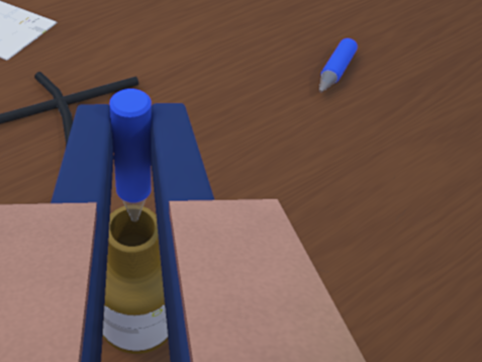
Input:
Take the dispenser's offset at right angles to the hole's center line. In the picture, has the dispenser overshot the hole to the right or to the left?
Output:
It has overshot to the right.

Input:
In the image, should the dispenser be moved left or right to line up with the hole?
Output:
Left

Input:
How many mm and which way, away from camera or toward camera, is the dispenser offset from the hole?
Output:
1.8 mm away from the camera.

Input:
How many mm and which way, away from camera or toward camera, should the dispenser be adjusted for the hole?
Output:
1.8 mm toward the camera.
